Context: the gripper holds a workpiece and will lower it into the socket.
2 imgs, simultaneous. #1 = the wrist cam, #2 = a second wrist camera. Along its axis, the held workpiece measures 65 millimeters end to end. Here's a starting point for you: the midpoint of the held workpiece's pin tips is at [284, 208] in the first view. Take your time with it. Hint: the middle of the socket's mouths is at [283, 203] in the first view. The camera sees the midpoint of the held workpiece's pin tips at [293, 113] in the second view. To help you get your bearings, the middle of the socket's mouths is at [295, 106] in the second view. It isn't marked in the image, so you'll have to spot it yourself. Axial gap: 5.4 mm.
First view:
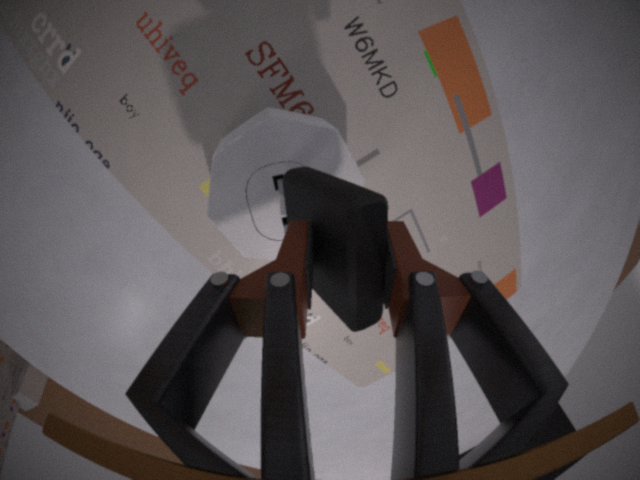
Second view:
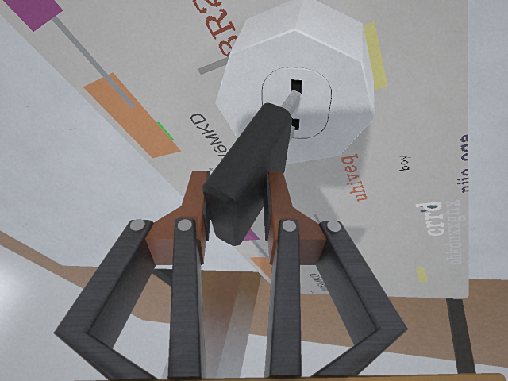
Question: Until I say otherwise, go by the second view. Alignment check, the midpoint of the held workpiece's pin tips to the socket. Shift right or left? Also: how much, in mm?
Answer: 0.0 mm

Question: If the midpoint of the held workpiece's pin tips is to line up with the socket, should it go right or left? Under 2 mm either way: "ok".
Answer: ok

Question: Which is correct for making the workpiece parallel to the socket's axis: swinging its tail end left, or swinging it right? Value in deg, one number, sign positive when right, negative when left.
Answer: 16

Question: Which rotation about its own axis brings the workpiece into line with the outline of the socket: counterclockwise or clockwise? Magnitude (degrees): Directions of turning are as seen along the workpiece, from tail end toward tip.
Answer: Counterclockwise, 6°

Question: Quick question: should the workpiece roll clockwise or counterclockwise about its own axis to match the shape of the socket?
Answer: Counterclockwise

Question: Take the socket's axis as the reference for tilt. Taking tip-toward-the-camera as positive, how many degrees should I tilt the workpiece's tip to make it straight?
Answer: -7 degrees

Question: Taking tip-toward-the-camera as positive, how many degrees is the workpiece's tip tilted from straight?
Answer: 7 degrees
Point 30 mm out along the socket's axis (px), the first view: [291, 236]
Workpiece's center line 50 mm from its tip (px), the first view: [343, 252]
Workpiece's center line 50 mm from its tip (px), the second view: [240, 193]
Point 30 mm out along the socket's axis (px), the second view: [285, 150]
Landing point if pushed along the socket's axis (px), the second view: [295, 106]
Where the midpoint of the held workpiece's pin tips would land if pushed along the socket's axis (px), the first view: [283, 203]
